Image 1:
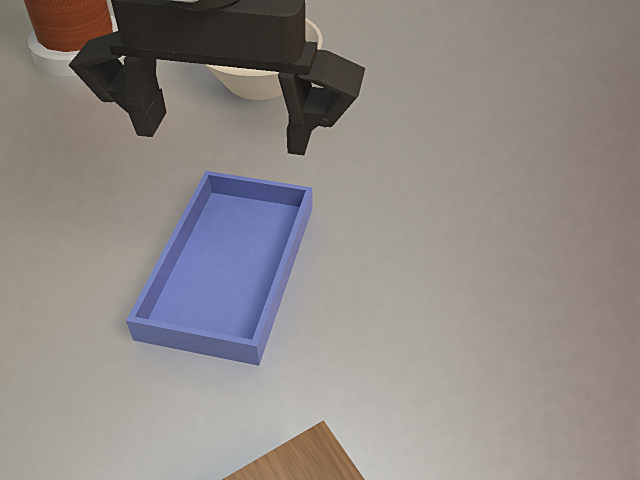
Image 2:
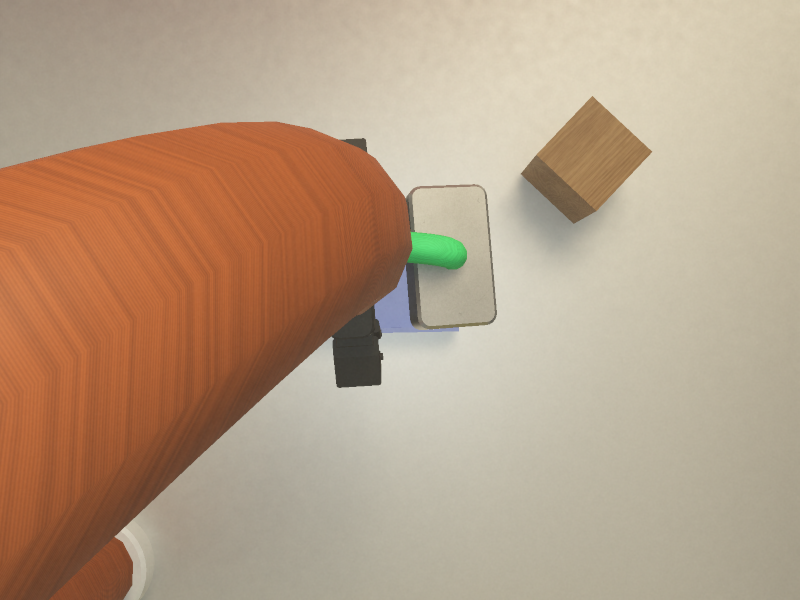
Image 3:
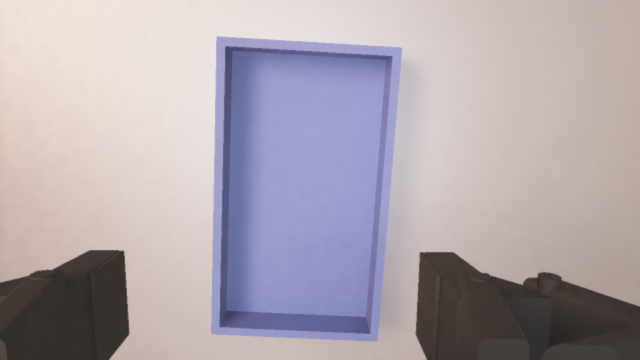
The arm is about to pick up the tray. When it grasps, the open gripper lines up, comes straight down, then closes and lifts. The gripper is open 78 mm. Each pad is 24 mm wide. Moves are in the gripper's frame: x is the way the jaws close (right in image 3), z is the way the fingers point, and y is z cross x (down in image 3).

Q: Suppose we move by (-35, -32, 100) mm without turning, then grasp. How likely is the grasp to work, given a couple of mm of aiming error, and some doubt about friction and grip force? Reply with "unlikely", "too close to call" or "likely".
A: likely

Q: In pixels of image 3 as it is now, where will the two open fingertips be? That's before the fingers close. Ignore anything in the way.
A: (135, 142) and (299, 143)
